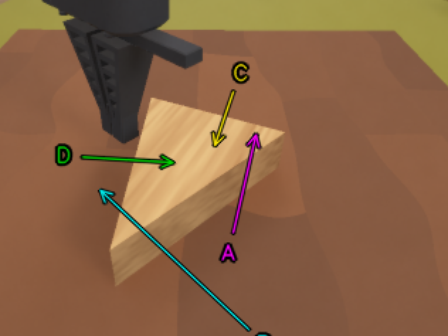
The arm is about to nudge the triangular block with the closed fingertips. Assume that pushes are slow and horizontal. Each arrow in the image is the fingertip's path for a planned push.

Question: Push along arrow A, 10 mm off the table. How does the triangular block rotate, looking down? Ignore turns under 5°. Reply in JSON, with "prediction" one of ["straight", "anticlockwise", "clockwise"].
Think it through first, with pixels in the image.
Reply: The push goes from (233, 233) to (255, 135).
In the image, it goes mostly up.
The center of mass is at (187, 166).
The push's line passes right of the center of mass.
Pushing up, right of the center of mass, turns it counterclockwise.
Answer: {"prediction": "anticlockwise"}
